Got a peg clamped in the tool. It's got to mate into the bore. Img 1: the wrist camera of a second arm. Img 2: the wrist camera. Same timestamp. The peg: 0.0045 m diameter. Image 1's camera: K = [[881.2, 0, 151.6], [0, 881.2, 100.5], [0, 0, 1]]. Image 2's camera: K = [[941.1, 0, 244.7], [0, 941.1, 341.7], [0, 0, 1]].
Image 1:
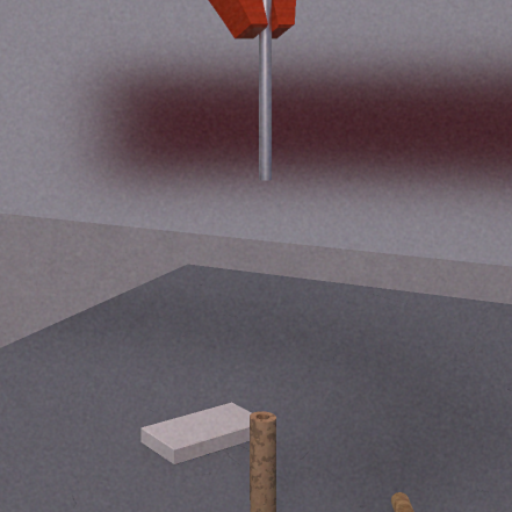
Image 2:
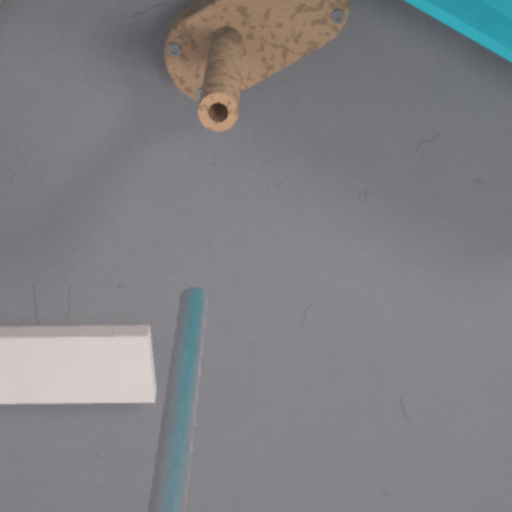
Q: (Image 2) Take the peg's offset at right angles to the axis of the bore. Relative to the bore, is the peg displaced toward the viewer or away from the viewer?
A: Toward the viewer

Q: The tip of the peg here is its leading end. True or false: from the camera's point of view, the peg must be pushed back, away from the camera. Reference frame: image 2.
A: True
